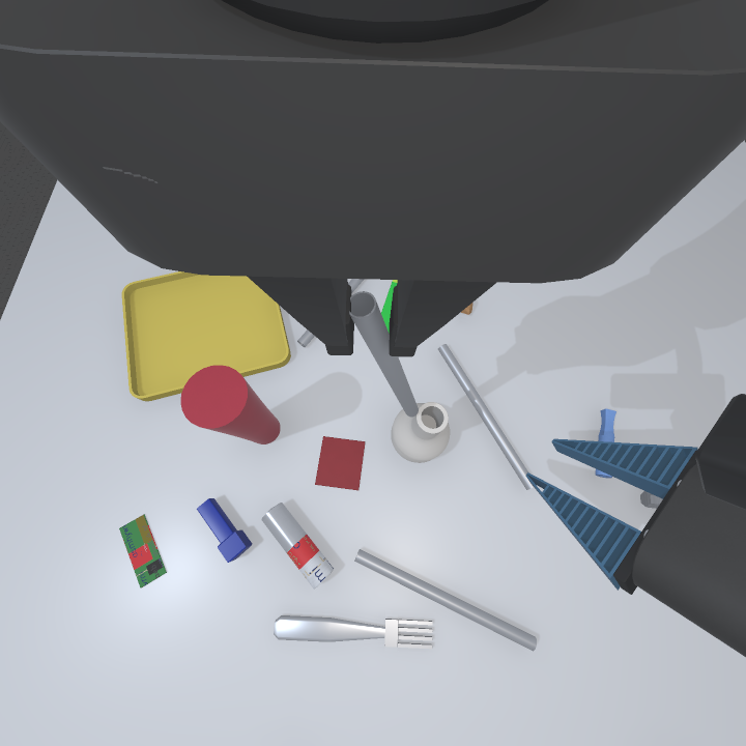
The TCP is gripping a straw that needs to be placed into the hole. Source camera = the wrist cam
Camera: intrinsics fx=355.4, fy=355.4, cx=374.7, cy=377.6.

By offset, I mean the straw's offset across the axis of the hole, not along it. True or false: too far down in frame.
False
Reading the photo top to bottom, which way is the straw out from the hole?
Toward the top
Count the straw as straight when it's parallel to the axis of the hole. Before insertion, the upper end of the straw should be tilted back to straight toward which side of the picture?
Right
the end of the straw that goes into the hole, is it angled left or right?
right
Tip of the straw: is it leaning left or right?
Right.
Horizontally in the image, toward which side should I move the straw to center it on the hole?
The right.
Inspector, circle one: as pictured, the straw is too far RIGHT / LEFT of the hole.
Left
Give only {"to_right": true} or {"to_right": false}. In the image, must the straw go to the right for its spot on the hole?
{"to_right": true}
